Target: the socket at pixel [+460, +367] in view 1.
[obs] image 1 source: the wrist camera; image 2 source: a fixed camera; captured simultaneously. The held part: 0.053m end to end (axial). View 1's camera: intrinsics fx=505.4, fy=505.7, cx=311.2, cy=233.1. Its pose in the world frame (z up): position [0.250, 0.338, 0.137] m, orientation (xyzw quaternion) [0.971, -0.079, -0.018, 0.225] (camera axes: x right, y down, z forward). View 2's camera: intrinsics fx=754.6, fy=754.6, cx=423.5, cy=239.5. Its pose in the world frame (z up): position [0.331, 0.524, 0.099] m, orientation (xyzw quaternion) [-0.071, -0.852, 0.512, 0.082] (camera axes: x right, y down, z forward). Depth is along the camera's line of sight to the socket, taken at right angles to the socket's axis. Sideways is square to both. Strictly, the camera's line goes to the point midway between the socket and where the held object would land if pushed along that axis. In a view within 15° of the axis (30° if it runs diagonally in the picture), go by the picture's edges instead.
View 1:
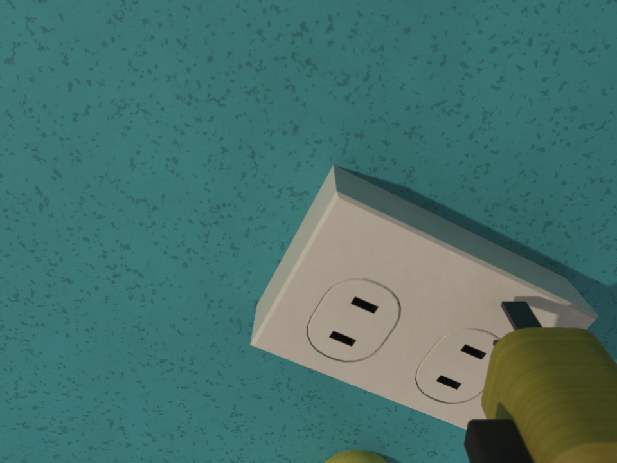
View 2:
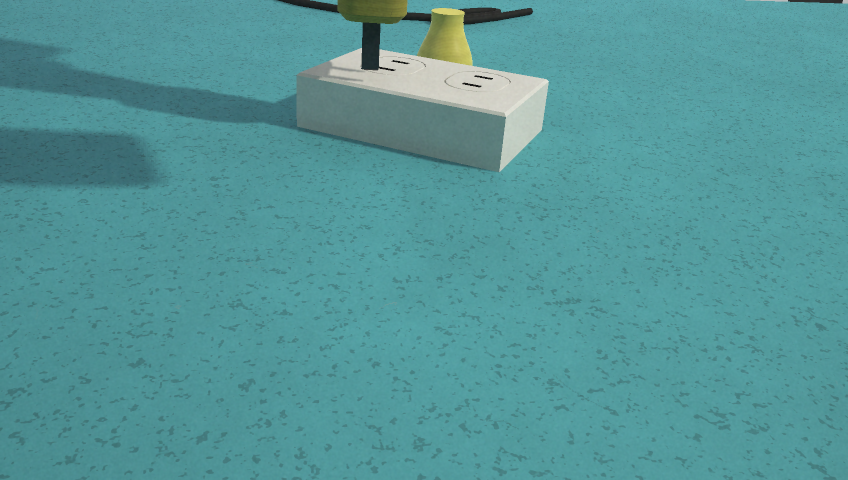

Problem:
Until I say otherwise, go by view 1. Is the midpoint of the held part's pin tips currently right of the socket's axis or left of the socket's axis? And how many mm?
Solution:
right, 17.0 mm
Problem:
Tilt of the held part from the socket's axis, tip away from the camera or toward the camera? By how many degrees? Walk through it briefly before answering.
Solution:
If it were straight, the held part would be seen about 41° from end-on
It's seen about 42° from end-on
Its back end leans 42 - 41 = 1° away from the camera, so its tip points toward the camera
So: toward, 1°
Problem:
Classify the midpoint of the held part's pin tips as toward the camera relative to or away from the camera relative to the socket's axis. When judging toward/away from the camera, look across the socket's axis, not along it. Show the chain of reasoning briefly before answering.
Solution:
View 1: tip at (508, 322), socket at (460, 367)
View 2: tip at (370, 65), socket at (393, 65)
Let g be the gap along the axis, d the offset away from view 1's camera, and s the offset to the right in view 1
s ≈ 17.0 mm
In view 1 it looks -7.2 mm out along the axis: 0.69 g + 0.72 d - 0.06 s = -7.2
In view 2 it looks -0.6 mm out along the axis: 0.97 g + 0.22 d - 0.12 s = -0.6
Solving: g = 4.4 mm, d = -12.8 mm
So: toward
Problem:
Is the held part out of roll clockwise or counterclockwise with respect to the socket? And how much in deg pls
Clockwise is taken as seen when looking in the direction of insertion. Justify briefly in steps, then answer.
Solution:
Across its tip, its midline runs from (496, 322) to (520, 322)
Matched to the socket, that would run from (498, 318) to (518, 326)
So it's rolled about 27° counterclockwise
So: counterclockwise, 27°
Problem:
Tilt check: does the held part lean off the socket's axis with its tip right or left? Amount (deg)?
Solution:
right, 1°
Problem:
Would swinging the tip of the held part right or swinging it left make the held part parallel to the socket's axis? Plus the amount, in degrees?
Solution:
left, 1°
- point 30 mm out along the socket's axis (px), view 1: (494, 452)
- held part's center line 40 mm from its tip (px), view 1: (577, 448)
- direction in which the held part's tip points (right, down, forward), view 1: [0.00, -0.46, 0.89]
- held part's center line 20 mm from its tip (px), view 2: (372, 10)
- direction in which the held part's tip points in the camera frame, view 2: [-0.07, 0.90, 0.44]
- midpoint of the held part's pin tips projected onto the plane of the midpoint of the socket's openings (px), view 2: (369, 77)
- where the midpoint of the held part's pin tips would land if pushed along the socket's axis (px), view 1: (502, 312)
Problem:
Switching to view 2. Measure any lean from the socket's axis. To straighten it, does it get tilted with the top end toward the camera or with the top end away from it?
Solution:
Top toward
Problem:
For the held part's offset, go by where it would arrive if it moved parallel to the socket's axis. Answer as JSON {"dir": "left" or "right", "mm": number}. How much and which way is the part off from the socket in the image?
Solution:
{"dir": "left", "mm": 8.9}
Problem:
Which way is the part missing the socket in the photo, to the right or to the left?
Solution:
It's missing it to the left.
